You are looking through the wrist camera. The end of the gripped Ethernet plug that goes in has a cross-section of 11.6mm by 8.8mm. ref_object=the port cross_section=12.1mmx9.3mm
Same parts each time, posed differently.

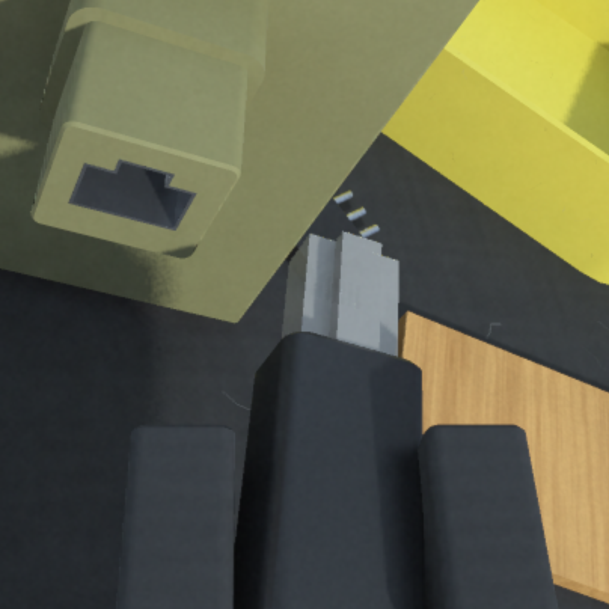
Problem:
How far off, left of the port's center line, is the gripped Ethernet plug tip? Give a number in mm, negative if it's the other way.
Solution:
-25

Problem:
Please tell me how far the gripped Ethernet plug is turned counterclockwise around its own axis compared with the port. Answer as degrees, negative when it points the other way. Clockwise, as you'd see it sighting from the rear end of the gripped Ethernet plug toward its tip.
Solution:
+1

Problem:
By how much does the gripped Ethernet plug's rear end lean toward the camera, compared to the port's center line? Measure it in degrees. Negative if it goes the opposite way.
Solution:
+1

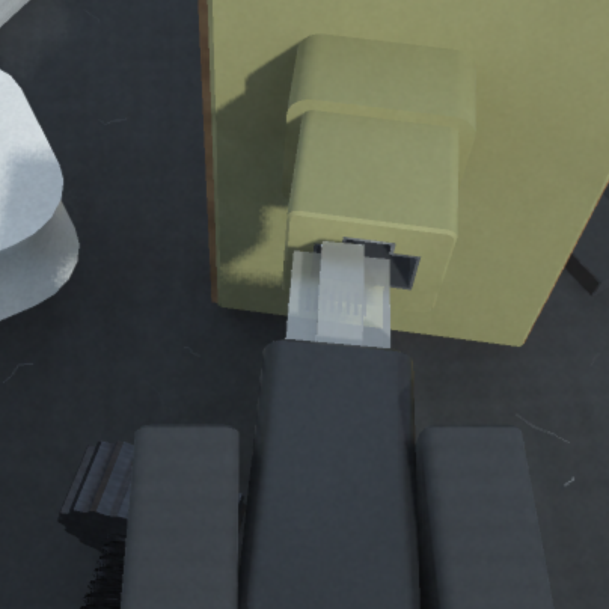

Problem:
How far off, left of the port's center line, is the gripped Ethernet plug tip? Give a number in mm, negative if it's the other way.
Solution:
+3

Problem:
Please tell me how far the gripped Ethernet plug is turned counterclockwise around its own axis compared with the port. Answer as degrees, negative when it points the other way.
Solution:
0

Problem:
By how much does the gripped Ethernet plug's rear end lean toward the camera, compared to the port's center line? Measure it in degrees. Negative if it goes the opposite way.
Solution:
+8

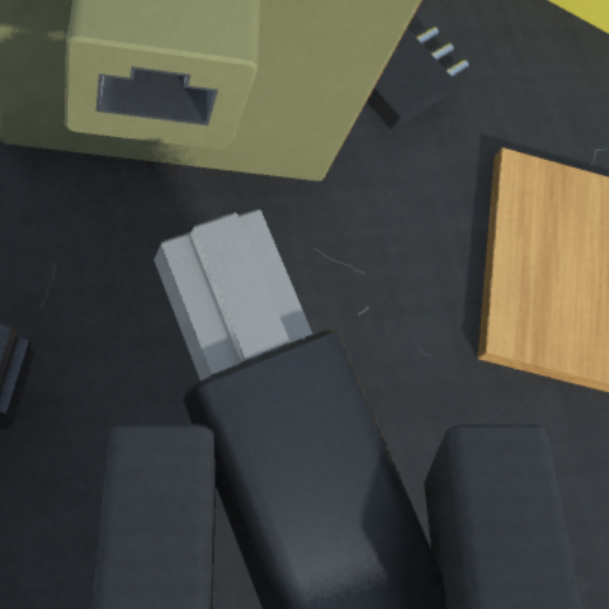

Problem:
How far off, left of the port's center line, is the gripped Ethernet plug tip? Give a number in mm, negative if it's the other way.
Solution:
-7

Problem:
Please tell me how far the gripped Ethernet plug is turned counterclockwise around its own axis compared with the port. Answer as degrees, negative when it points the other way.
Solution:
0

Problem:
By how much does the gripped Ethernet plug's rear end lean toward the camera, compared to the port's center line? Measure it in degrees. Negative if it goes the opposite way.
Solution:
-10

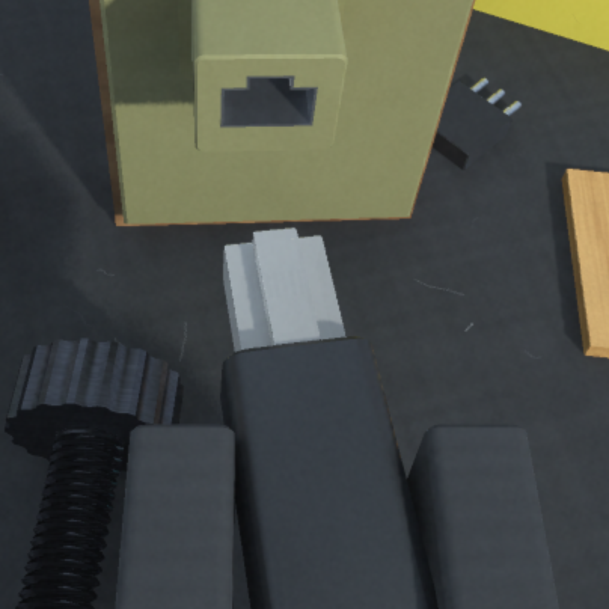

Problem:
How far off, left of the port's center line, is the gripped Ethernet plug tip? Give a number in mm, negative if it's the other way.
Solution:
+1

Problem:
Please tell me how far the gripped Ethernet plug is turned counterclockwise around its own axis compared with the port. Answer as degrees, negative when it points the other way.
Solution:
-1

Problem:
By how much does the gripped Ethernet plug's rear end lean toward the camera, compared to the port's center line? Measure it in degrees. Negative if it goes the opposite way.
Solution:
-1

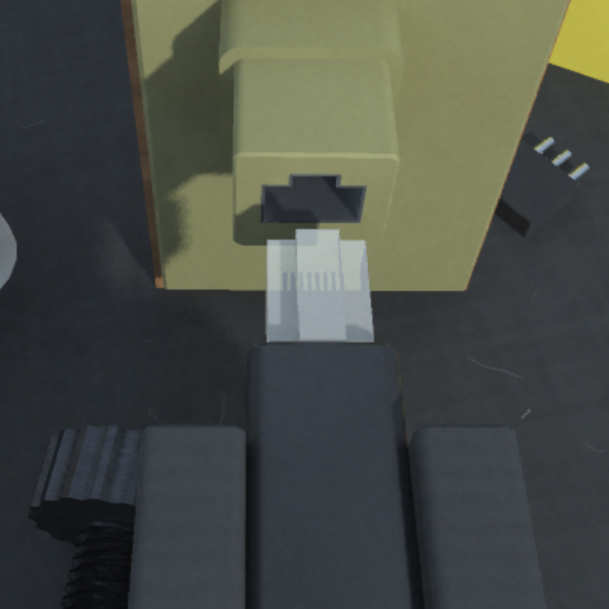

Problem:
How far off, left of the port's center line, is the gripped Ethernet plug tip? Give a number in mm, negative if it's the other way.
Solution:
0

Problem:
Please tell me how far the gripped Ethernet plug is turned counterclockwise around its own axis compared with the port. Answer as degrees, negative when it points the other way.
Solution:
0

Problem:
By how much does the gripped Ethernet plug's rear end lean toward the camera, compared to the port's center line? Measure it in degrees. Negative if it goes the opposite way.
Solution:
0

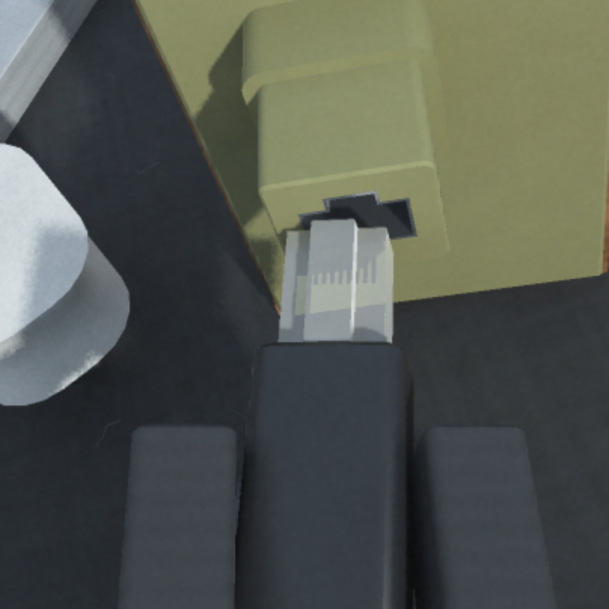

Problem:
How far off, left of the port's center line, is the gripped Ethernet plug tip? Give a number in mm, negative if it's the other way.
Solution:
+2

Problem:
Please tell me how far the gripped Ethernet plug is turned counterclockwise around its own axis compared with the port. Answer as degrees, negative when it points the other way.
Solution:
-1

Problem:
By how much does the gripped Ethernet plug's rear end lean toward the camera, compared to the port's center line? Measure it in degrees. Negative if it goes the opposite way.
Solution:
-6

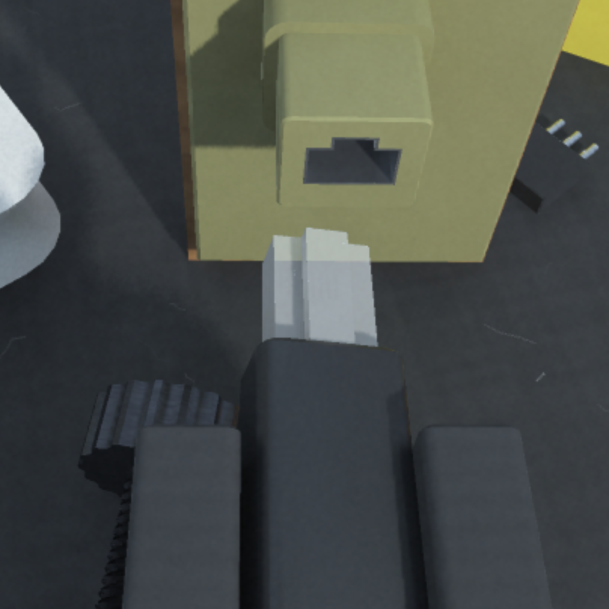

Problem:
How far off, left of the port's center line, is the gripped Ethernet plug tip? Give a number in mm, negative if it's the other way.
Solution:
+5

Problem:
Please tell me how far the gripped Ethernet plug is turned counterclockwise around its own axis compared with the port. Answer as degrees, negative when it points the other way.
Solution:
-11

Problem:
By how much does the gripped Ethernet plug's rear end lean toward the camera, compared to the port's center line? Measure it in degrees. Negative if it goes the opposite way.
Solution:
0

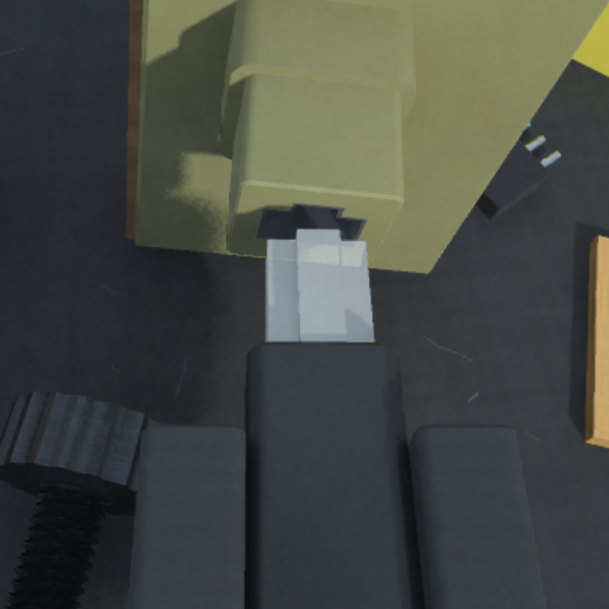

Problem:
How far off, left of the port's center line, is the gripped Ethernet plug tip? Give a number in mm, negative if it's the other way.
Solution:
-1

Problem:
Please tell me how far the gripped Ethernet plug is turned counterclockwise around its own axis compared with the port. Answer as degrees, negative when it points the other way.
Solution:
+6

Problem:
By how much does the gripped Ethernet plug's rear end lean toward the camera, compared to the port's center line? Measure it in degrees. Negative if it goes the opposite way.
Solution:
+7
